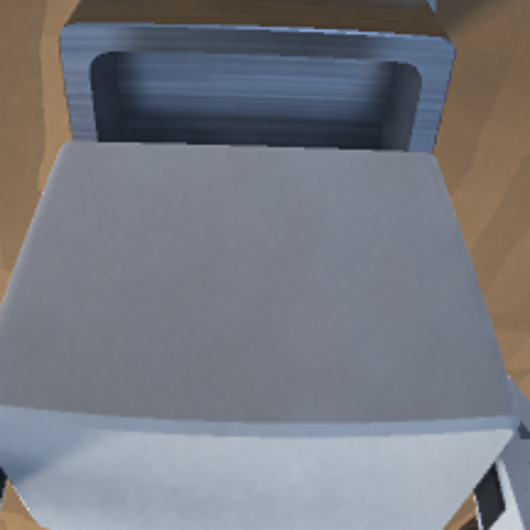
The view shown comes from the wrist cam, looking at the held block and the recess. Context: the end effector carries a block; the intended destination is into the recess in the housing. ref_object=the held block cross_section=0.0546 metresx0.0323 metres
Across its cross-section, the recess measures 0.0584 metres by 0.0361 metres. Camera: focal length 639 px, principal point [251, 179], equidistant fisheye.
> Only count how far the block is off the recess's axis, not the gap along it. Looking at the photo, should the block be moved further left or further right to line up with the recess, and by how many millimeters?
Further right, 1 mm
